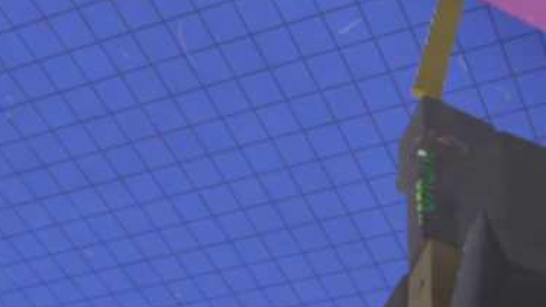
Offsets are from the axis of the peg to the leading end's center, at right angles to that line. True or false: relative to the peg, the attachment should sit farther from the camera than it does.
True

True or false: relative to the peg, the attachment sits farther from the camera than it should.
False

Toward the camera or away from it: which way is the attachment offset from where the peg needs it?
Toward

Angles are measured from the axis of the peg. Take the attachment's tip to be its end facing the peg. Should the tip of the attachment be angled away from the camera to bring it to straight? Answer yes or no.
no

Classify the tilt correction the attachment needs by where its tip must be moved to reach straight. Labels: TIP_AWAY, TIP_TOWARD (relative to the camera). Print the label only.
TIP_TOWARD

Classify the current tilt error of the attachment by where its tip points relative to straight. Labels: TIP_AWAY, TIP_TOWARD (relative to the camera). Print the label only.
TIP_AWAY

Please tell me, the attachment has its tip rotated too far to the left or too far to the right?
Too far to the left.

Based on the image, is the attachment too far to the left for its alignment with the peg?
No

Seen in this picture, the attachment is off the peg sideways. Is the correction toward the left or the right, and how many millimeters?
Toward the left, 5.0 mm

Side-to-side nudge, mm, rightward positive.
-5.0 mm
